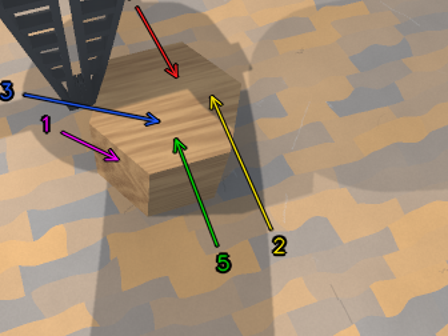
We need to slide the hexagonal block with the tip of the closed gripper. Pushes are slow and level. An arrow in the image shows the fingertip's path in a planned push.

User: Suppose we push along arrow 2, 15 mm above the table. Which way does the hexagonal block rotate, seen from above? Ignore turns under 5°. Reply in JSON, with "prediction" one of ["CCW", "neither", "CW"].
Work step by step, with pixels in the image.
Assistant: The push goes from (271, 229) to (211, 96).
In the image, it goes mostly up.
The center of mass is at (164, 131). Projected to the push's height, it's at (163, 136).
The push's line passes right of the center of mass.
Pushing up, right of the center of mass, turns it counterclockwise.
Answer: {"prediction": "CCW"}
